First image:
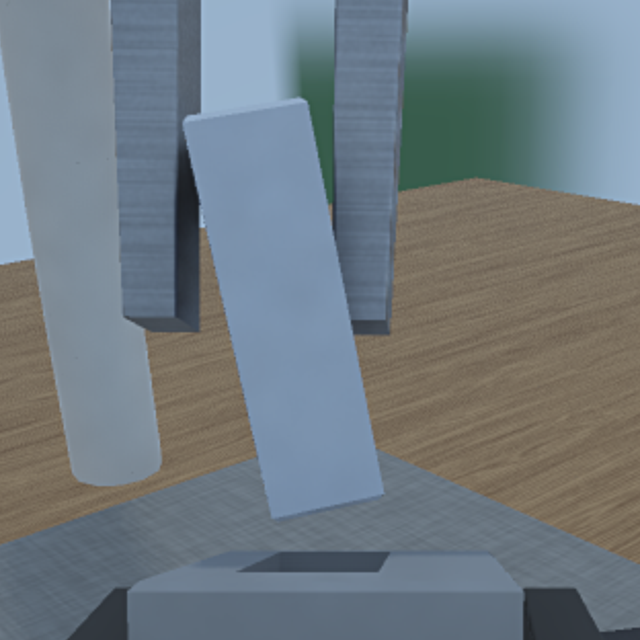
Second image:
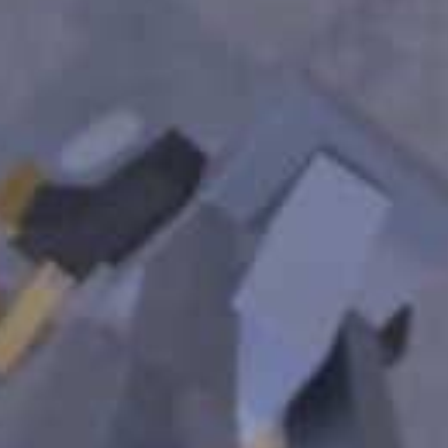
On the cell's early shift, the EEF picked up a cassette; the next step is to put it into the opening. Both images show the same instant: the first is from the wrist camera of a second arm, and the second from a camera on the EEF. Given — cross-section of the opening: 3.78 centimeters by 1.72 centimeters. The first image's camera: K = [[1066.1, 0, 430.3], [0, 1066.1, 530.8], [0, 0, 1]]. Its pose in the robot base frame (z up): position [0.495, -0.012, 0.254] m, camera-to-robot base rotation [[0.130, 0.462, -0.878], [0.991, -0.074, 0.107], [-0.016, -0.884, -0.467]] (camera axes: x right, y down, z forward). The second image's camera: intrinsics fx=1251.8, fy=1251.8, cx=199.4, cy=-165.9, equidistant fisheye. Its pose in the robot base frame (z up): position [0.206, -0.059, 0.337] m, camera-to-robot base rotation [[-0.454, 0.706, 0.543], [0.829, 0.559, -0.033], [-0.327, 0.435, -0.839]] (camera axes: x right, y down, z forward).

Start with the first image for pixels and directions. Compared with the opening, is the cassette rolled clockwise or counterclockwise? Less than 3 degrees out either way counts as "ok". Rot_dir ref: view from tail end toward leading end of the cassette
Counterclockwise

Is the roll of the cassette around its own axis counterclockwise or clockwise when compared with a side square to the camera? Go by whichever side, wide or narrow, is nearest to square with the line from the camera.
Counterclockwise

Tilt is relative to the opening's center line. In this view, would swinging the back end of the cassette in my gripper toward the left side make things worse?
Yes

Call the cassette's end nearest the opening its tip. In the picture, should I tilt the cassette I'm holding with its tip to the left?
Yes

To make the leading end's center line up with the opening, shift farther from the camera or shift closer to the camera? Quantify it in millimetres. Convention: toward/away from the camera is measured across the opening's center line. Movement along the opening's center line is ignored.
Closer, 5 mm

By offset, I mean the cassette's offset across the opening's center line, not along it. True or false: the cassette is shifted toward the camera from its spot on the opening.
False

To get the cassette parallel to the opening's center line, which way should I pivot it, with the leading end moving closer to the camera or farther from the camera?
Closer

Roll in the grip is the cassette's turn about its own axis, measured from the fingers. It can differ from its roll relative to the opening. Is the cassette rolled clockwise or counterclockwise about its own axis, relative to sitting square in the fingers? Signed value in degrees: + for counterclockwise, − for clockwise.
11
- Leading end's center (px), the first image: (317, 485)
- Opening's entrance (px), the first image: (323, 560)
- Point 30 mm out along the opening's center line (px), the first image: (322, 341)
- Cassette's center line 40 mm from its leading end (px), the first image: (255, 194)
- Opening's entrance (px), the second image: (290, 243)
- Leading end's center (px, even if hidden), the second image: (303, 247)
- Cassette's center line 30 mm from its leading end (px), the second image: (253, 340)
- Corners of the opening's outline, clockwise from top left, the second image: (324, 140), (397, 197), (258, 337), (186, 285)
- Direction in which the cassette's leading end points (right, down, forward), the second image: [0.32, -0.18, 0.93]
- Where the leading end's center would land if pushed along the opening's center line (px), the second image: (302, 221)
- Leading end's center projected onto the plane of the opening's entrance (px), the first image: (317, 558)

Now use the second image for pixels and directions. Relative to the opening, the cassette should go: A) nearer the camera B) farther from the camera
B

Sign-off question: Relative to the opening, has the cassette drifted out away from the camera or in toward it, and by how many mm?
In toward the camera, 4 mm

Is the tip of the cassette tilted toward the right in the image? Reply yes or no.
yes

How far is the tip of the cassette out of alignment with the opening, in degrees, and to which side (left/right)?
16 degrees, right
